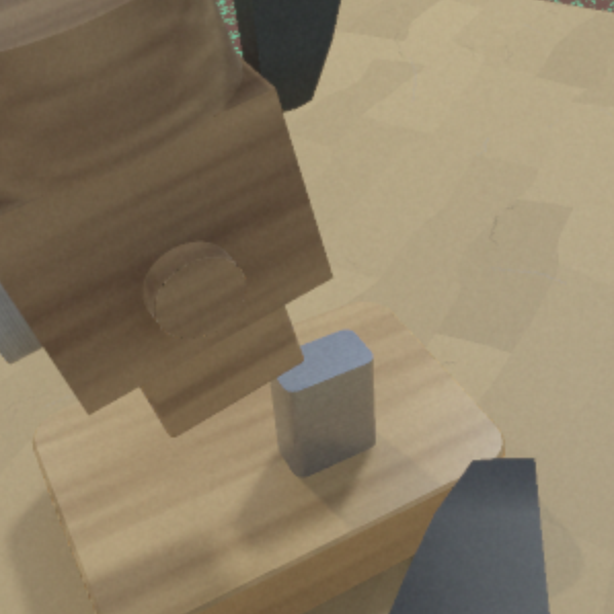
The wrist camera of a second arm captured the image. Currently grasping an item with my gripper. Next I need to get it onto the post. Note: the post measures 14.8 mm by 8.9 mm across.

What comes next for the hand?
Tilt the item's top 10.3 deg right and 5.1 deg away from the camera, pivoting on its lower end. Shift the item 15 mm right and 5 mm away from the camera. Then push it straight on.

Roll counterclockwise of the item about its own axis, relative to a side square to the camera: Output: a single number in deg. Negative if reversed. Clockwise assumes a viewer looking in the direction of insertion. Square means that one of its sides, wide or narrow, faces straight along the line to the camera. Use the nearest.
6.9
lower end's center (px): [219, 368]
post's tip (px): [320, 359]
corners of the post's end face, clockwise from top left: [263, 359], [350, 326], [377, 359], [288, 394]
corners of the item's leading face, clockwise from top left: [132, 375], [260, 304], [307, 361], [172, 441]
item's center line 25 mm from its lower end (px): [157, 238]
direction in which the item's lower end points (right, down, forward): [0.12, 0.71, 0.70]
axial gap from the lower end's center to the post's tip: 6 mm
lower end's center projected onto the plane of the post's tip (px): [224, 398]
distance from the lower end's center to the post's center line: 16 mm
